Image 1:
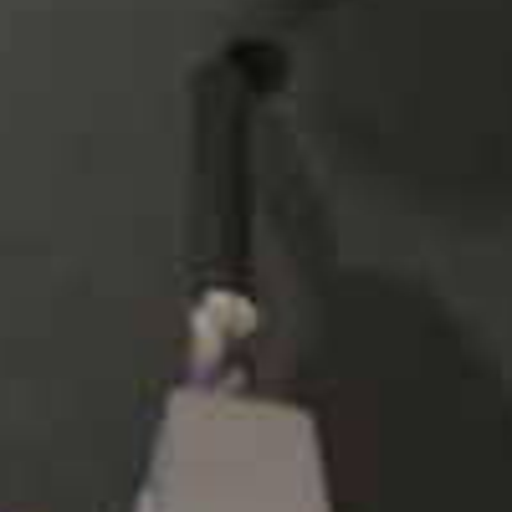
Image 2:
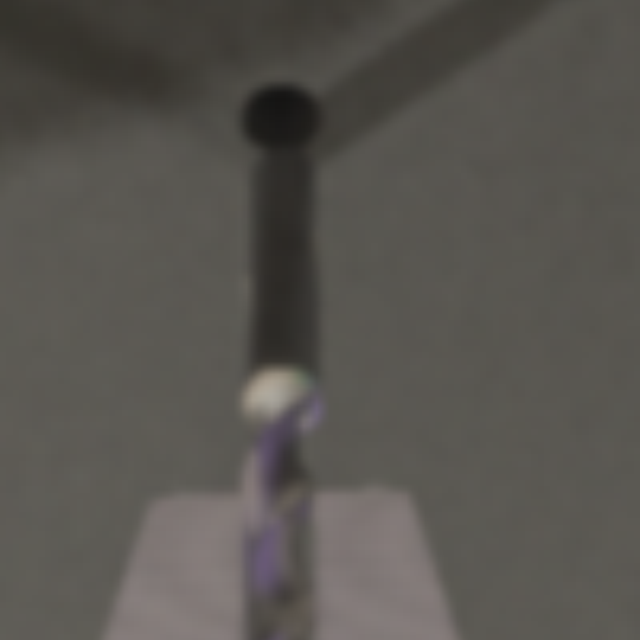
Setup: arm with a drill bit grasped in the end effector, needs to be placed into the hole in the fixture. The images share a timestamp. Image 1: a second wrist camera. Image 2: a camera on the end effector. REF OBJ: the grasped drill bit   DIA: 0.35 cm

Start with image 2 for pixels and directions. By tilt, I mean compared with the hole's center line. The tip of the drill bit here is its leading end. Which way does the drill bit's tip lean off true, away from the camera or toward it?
Away

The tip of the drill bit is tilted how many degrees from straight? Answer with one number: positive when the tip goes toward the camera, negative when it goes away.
-4°

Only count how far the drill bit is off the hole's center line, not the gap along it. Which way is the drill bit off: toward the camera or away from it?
Away from the camera, 2 mm.

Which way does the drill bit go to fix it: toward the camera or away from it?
Toward the camera, 2 mm.
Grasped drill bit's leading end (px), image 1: (220, 80)
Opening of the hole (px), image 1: (255, 67)
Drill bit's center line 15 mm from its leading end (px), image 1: (221, 224)
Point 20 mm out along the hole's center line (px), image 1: (234, 257)
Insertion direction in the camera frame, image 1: [0.07, -0.41, 0.91]
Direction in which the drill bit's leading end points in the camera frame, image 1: [0.00, -0.42, 0.91]
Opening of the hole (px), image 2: (281, 118)
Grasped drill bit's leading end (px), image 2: (283, 174)
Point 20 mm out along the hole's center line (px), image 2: (285, 326)
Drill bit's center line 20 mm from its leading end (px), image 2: (283, 363)
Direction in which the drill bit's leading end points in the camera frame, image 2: [0.01, -0.45, 0.89]
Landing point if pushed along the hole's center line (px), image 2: (283, 151)
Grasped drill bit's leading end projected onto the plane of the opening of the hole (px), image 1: (223, 60)

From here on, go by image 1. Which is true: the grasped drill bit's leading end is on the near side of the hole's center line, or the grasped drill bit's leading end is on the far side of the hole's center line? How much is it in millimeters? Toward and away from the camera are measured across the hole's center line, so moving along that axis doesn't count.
0 mm
